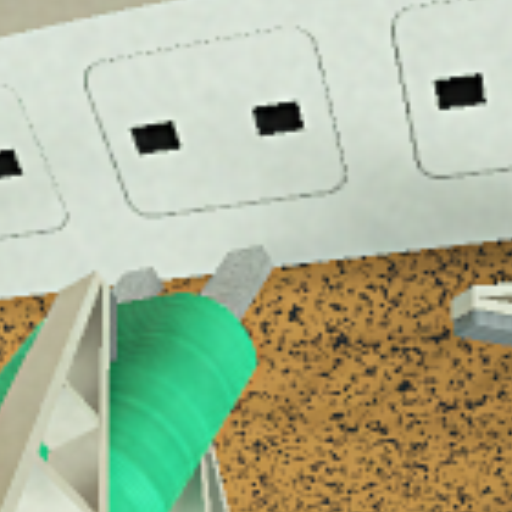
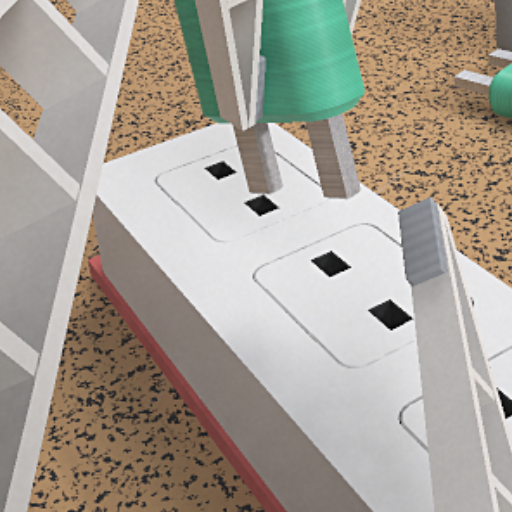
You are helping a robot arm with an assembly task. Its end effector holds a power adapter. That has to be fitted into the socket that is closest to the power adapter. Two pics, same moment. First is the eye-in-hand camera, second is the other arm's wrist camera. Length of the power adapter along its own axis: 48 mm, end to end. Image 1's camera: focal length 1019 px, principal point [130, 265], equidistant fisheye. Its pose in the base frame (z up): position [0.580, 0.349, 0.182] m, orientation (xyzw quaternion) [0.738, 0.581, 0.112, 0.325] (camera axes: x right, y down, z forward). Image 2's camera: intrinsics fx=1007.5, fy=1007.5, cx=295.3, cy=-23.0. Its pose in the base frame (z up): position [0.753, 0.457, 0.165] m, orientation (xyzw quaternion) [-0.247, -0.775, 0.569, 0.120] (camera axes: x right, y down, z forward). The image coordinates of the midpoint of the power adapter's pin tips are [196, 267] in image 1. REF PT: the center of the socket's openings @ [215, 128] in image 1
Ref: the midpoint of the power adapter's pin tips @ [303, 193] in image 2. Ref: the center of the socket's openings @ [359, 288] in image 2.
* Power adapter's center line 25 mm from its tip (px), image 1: [119, 376]
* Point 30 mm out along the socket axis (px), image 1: [186, 230]
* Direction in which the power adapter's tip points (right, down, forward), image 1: [0.48, -0.61, 0.63]
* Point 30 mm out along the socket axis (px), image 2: [348, 162]
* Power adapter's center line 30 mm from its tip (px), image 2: [267, 48]
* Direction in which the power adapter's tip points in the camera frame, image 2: [0.24, 0.97, 0.07]
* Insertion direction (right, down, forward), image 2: [0.10, 0.94, 0.32]
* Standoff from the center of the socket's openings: 25.9 mm
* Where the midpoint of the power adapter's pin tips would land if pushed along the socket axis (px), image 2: [315, 302]
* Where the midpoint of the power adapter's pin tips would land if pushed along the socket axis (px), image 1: [220, 178]

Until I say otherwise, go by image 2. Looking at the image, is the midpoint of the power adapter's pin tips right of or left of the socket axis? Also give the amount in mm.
Left, 9.5 mm

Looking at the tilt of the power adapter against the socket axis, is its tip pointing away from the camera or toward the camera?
Toward

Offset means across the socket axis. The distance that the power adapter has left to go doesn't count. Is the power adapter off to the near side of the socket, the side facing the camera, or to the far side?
near

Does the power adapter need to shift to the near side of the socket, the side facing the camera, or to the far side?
far

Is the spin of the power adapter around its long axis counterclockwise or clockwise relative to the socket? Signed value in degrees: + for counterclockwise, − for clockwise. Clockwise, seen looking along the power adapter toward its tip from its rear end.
16

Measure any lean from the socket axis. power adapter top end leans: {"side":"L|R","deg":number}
{"side":"L","deg":8}

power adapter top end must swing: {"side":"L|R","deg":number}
{"side":"R","deg":8}

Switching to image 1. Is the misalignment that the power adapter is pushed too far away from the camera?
Yes

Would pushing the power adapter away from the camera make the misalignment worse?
Yes
